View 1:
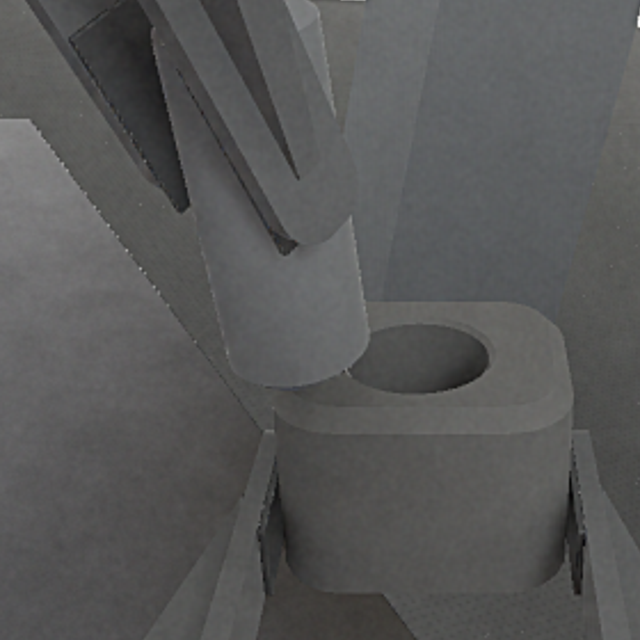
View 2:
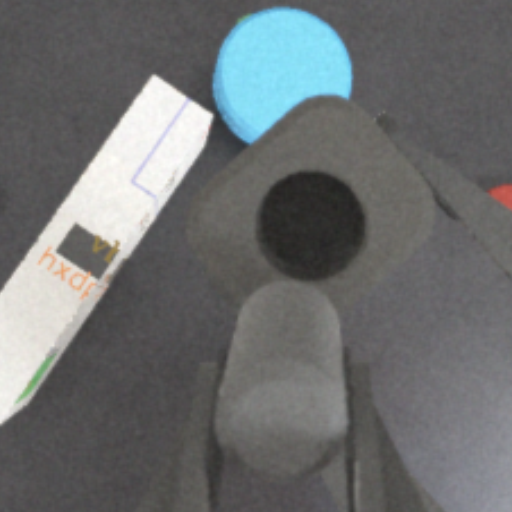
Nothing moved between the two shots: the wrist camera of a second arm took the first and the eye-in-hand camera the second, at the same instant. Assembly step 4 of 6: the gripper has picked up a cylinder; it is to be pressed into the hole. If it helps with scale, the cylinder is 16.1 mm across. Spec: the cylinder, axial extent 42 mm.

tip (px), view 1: [302, 358]
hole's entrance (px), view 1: [417, 352]
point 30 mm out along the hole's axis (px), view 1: [412, 120]
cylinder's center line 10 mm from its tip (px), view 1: [287, 284]
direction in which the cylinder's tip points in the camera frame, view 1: [0.08, 0.86, 0.51]
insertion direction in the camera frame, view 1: [0.00, 0.91, 0.42]
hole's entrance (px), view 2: [309, 226]
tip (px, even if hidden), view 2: [288, 326]
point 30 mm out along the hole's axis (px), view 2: [308, 242]
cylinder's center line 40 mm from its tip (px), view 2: [280, 422]
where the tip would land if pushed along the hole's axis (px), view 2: [289, 321]
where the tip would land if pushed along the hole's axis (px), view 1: [304, 392]

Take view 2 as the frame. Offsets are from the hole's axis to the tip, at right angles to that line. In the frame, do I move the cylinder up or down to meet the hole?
up

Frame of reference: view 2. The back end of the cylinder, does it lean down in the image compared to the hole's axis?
yes

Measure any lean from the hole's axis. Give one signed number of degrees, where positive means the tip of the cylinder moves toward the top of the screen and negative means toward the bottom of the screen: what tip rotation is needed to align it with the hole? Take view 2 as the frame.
-7

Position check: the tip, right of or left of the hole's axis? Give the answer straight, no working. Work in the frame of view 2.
left

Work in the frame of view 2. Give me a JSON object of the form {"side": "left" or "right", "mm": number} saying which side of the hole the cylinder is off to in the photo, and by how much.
{"side": "left", "mm": 3}
